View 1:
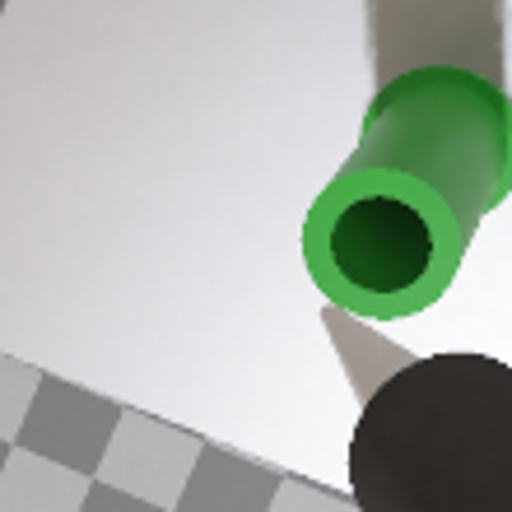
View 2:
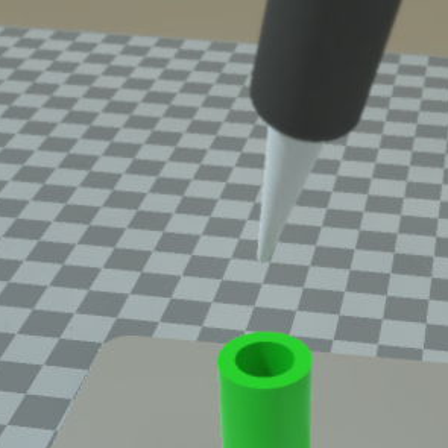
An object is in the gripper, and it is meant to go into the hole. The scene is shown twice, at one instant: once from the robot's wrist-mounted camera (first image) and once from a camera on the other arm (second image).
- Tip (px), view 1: (329,313)
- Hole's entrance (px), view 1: (381,245)
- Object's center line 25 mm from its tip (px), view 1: (399,394)
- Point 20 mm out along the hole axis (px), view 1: (339,312)
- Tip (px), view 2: (262,257)
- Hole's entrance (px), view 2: (264,359)
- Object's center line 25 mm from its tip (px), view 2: (288,162)
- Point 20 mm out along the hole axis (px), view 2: (263,263)
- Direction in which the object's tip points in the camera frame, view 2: [-0.19, 0.44, 0.87]
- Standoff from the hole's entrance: 20.6 mm
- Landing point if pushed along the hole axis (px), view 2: (264,356)
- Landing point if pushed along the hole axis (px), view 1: (373,243)
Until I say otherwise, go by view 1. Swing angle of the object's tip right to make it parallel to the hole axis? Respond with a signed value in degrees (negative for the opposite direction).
26
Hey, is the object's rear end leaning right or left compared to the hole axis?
Right
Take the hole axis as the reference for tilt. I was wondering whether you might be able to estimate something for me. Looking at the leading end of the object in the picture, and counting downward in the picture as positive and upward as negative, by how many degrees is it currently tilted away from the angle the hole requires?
+3°
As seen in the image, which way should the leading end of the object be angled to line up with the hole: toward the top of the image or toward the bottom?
top
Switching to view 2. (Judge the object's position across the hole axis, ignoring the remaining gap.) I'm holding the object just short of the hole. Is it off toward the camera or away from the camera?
It's off away from the camera.
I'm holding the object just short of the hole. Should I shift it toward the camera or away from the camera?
I should shift it toward the camera.
